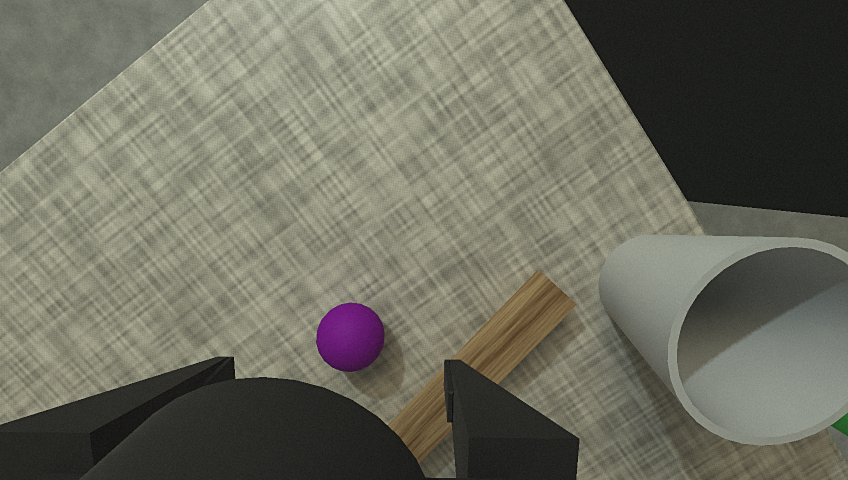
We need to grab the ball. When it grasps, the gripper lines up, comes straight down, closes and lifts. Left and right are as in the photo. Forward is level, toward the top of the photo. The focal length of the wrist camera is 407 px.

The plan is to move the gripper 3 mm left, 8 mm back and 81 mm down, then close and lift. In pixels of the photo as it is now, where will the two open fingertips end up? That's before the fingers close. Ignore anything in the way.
(294, 317) and (432, 319)

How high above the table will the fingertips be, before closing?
10 mm

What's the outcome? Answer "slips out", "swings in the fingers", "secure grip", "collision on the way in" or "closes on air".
secure grip
